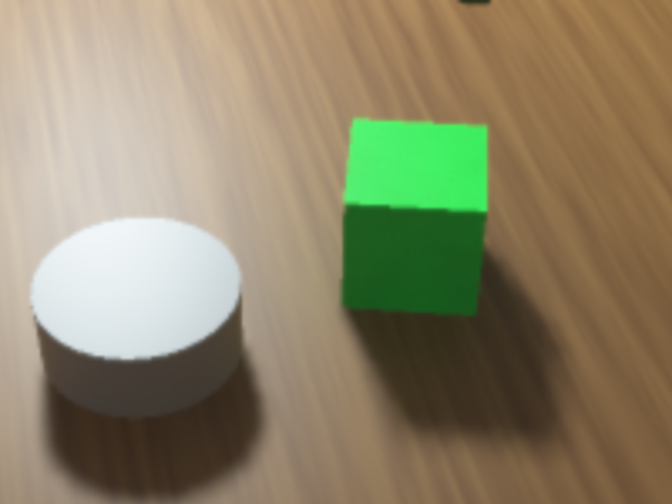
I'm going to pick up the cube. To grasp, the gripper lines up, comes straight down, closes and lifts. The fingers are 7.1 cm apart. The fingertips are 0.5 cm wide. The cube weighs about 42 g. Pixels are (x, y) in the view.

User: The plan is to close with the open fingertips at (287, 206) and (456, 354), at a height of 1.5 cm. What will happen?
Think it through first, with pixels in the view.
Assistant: Way in: clear.
The fingers overlap it by 2.1 cm from their tips.
They meet a corner or a slope.
That's too steep for friction to hold.
Answer: It slips out as the fingers close.
